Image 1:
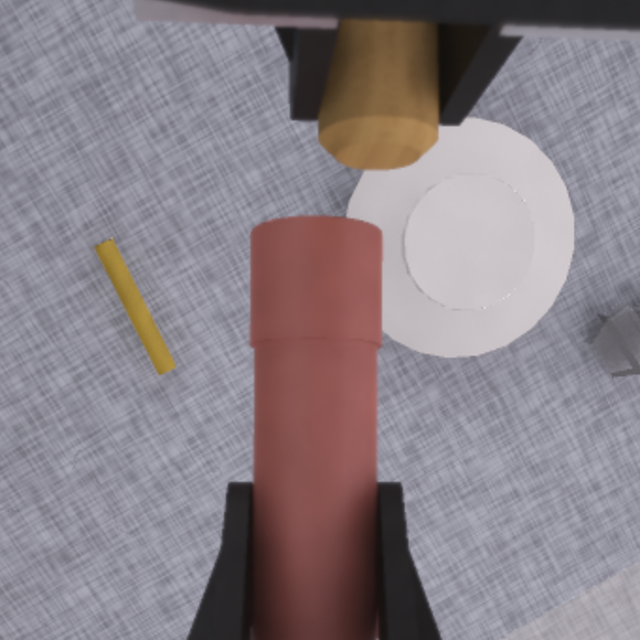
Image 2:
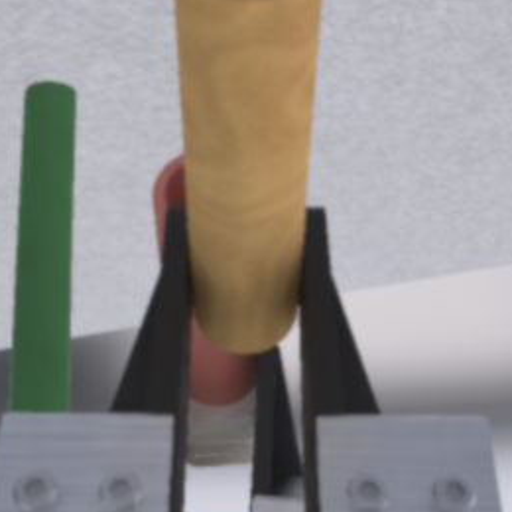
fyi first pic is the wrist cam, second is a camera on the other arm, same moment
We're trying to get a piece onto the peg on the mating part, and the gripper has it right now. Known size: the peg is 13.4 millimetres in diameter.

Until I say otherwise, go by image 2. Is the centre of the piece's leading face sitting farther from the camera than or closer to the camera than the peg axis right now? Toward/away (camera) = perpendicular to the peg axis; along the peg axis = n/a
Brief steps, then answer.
Image 2: leading end at (211,192), peg at (245,315)
Image 1: leading end at (316,231), peg at (378,156)
Let g be the gap along the axis, d the offset away from image 2's camera, and s the offset to the right in image 2
s ≈ -4.4 mm
In image 2 it looks -17.5 mm out along the axis: 0.51 g - 0.86 d - 0.03 s = -17.5
In image 1 it looks 9.5 mm out along the axis: 0.94 g + 0.33 d + 0.06 s = 9.5
Solving: g = 2.6 mm, d = 22.1 mm
So: farther
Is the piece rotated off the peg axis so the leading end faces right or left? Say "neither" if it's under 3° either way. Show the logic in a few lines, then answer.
Leading end at (211,192)
50 mm back along its center line: (216,354)
If it were straight, that would be at (217,360)
The difference has a component of 0.3 px left
At about 5.47 px/mm, that's 0.3 / 5.47 = 0.1 mm
Its rear end leans asin(0.1 / 50) = 0° that way
So: neither
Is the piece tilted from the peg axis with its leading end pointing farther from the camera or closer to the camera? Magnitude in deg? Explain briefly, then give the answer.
Leading end at (211,192)
50 mm back along its center line: (216,354)
If it were straight, that would be at (217,360)
The difference has a component of 6.3 px farther from the camera
At about 4.92 px/mm, that's 6.3 / 4.92 = 1.3 mm
Its rear end leans asin(1.3 / 50) = 1° that way, so its leading end points closer to the camera
So: closer, 1°
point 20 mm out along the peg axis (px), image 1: (378,335)
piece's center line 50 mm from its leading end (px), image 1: (314,614)
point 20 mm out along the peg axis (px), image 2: (244,387)
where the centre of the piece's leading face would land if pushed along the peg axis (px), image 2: (211,181)
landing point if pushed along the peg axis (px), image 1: (316,212)
